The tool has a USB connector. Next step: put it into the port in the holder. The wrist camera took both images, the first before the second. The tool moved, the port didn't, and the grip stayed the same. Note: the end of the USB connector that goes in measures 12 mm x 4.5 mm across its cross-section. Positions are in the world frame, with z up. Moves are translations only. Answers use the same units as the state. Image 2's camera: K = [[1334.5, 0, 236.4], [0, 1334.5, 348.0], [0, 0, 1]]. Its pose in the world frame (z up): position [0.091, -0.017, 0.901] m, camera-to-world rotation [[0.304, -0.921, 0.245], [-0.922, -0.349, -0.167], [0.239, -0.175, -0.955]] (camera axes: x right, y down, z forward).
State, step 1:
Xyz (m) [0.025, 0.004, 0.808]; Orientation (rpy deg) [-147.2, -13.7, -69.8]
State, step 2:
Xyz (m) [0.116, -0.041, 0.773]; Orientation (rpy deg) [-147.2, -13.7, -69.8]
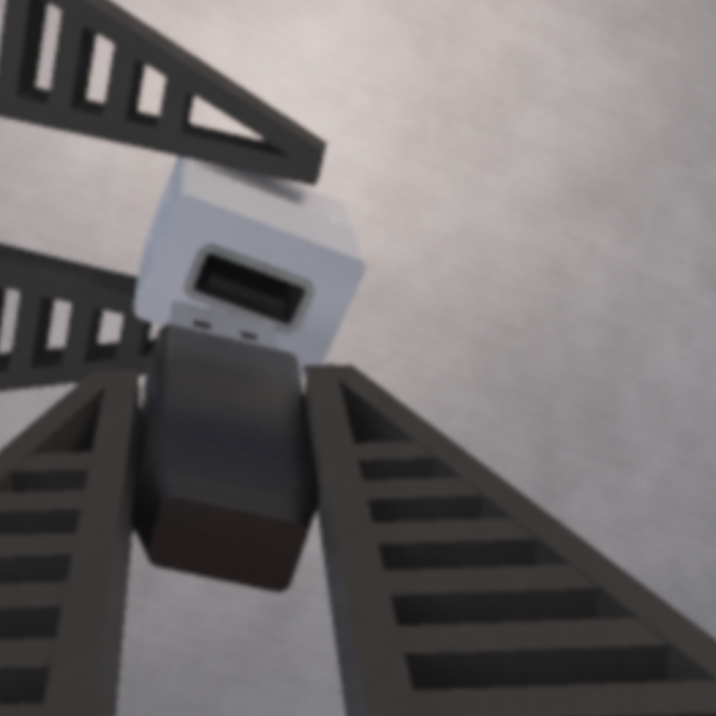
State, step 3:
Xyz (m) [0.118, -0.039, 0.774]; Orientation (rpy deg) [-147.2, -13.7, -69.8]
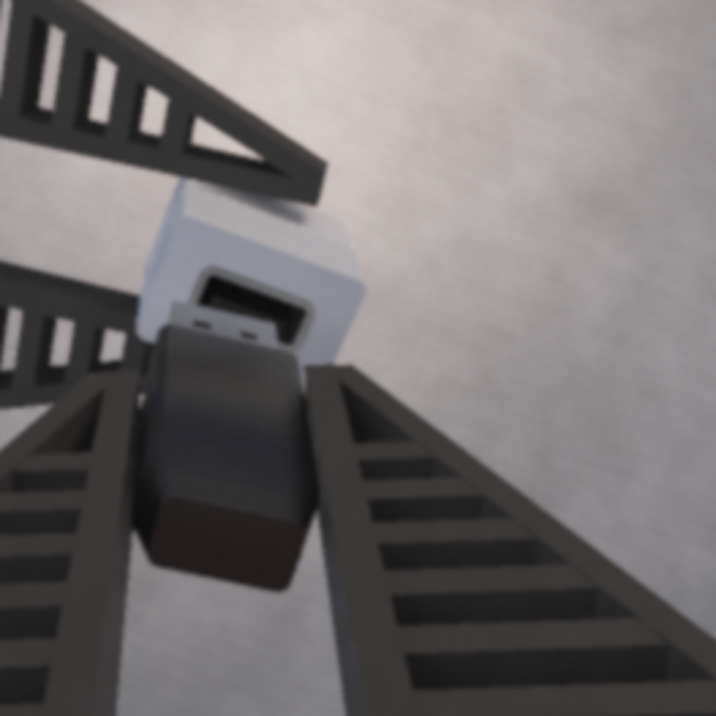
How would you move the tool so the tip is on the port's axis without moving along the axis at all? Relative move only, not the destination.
[0.000, -0.004, 0.000]

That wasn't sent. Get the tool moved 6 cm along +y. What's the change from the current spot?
[0.000, 0.060, 0.000]

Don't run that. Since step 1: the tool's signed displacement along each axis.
[0.093, -0.043, -0.034]
